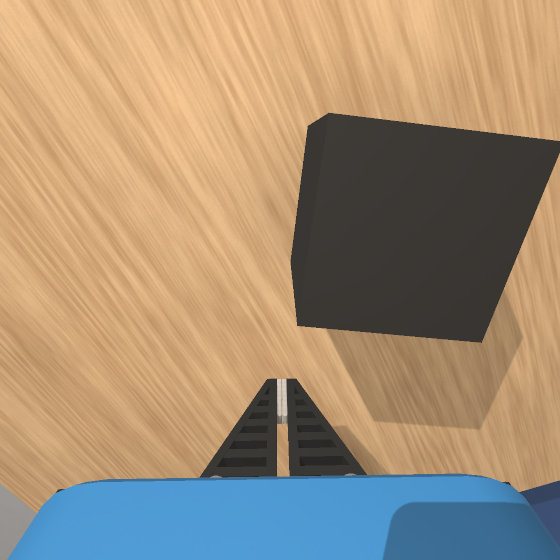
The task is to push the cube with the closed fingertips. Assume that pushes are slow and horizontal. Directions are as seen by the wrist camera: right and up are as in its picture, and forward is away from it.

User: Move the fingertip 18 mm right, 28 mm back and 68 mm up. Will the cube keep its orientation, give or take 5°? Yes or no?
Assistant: No
